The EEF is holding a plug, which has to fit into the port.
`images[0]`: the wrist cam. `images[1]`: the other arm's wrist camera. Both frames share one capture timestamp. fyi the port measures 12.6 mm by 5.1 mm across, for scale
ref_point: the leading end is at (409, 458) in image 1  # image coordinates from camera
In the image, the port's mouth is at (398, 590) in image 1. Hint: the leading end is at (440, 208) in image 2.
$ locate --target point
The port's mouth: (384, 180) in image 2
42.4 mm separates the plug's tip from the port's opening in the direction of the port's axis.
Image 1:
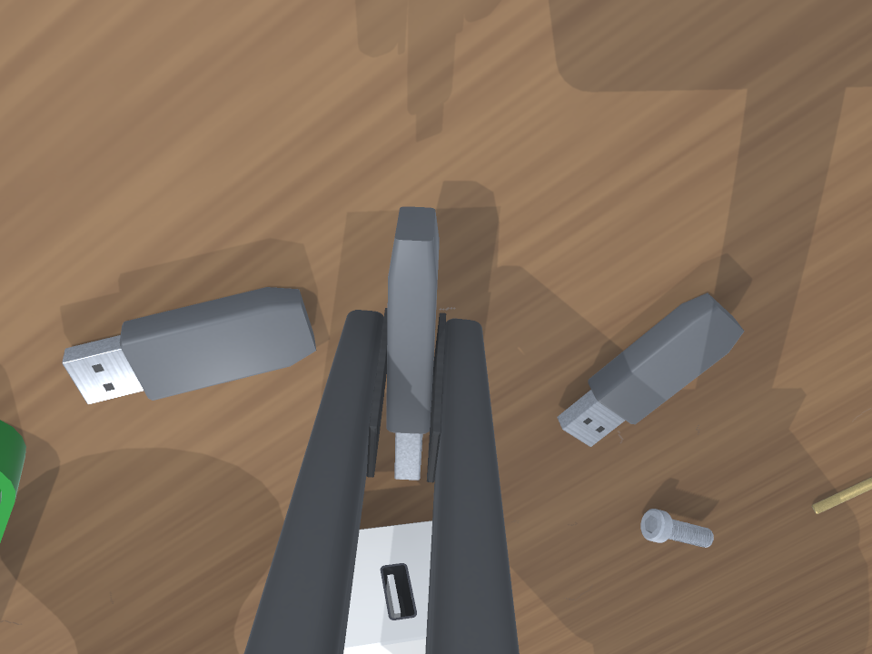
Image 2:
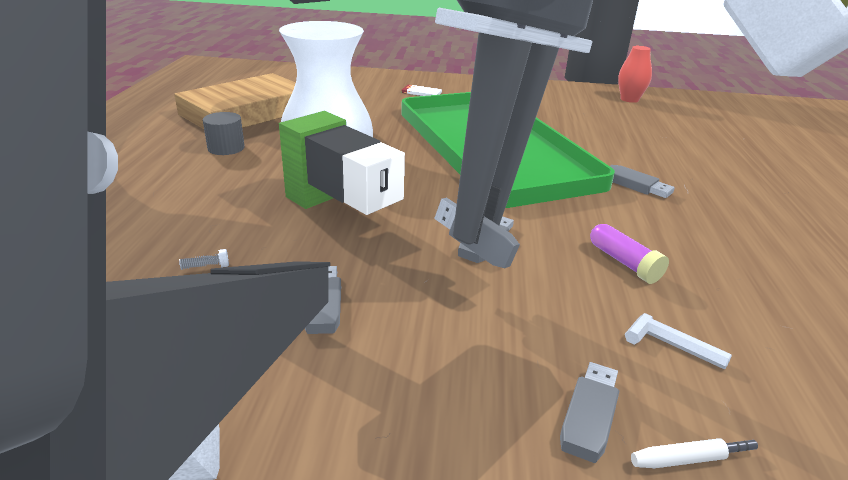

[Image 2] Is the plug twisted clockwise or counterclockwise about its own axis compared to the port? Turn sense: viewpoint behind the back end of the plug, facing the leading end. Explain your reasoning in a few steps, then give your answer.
Across its leading end, its midline runs from (436, 218) to (444, 197)
Matched to the port, that would run from (438, 217) to (442, 198)
So it's rolled about 14° clockwise
Final answer: clockwise
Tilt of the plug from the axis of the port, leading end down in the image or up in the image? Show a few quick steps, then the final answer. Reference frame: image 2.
Leading end at (440, 208)
30 mm back along its center line: (484, 237)
If it were straight, that would be at (485, 230)
The difference has a component of 7.1 px down in the image
At about 2.07 px/mm, that's 7.1 / 2.07 = 3.4 mm
Its back end leans asin(3.4 / 30) = 7° that way, so its leading end points up in the image
Final answer: up
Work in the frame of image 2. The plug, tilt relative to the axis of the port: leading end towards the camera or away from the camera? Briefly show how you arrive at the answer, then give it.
Leading end at (440, 208)
30 mm back along its center line: (484, 237)
If it were straight, that would be at (485, 230)
The difference has a component of 3.0 px away from the camera
At about 1.05 px/mm, that's 3.0 / 1.05 = 2.9 mm
Its back end leans asin(2.9 / 30) = 6° that way, so its leading end points towards the camera
Final answer: towards
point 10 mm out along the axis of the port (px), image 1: (400, 563)
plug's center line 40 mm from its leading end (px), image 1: (414, 263)
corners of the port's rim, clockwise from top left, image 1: (382, 567), (404, 564), (415, 615), (391, 618)
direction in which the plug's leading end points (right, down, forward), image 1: [-0.04, 0.86, 0.51]
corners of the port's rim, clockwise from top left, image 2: (380, 171), (387, 168), (387, 189), (380, 191)
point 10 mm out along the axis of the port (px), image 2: (396, 186)
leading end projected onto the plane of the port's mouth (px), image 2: (384, 180)
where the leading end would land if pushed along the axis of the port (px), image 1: (397, 590)
